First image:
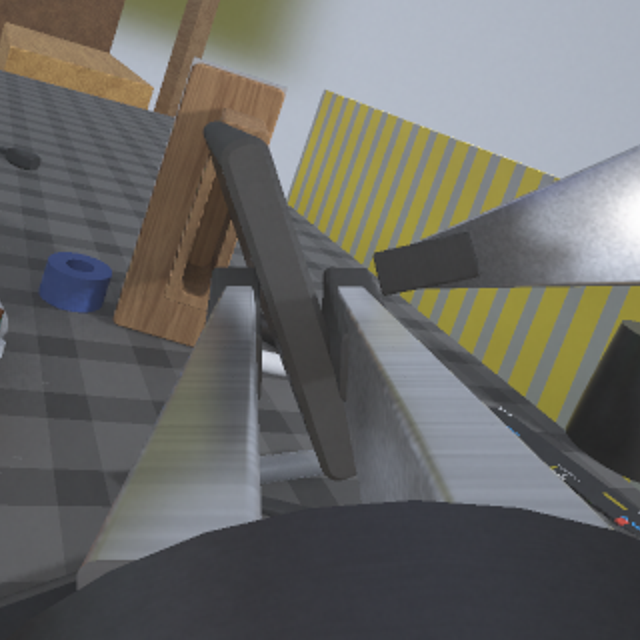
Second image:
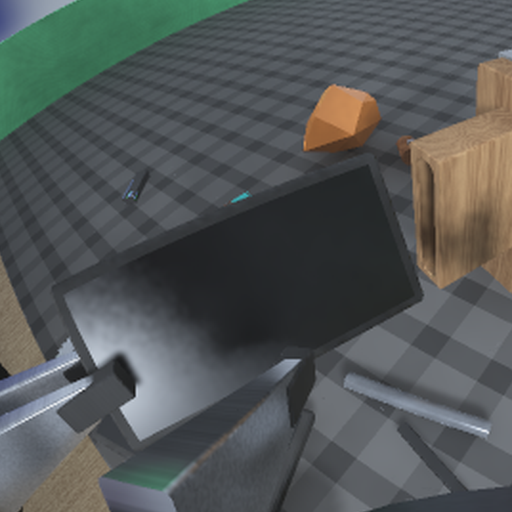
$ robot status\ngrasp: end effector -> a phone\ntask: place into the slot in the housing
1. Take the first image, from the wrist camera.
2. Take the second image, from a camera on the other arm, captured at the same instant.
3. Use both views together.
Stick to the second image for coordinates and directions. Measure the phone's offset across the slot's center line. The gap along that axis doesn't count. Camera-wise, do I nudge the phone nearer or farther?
farther
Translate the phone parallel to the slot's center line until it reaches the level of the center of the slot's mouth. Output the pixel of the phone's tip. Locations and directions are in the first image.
(239, 194)
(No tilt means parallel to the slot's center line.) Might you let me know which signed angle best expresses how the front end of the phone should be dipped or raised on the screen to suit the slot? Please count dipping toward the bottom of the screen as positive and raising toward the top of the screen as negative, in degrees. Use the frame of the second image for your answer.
-2.5°
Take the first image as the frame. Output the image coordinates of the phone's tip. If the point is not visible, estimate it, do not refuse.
(239, 205)
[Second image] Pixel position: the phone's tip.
(396, 227)
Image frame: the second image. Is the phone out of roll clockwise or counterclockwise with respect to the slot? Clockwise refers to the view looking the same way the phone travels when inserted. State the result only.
Counterclockwise
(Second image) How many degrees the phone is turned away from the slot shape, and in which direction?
35.8° counterclockwise
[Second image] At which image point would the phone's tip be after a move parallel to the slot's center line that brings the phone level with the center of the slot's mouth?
(433, 209)
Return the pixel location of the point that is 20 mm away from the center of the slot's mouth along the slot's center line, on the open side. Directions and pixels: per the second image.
(390, 241)
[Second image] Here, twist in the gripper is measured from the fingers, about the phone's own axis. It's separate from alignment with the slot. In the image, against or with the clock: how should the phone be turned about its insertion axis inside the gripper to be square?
with the clock
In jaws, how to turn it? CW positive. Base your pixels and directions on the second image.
+18.5°
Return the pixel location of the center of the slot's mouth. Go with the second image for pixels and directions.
(426, 222)
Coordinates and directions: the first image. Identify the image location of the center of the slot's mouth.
(216, 218)
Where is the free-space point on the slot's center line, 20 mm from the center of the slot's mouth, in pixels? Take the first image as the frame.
(215, 231)
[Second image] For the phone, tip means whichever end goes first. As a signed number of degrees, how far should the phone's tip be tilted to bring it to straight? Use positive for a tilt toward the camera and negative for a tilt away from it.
+6.2°
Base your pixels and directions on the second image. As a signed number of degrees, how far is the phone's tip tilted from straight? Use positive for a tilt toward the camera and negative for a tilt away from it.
-6.2°
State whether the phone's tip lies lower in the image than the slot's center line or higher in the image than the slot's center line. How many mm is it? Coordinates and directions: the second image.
Higher, 4.1 mm
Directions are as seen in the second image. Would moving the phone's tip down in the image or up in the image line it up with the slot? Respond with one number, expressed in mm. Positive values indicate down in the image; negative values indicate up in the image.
4.1
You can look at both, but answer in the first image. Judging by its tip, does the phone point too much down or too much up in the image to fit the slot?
down
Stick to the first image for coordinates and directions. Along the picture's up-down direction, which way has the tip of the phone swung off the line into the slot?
Downward
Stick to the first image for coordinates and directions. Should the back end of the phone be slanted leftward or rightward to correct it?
It should be slanted leftward.
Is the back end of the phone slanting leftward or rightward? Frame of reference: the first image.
It slants rightward.
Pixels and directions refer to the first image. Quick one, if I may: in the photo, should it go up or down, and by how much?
Down, 9.9 mm
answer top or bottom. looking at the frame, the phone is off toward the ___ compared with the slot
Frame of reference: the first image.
top
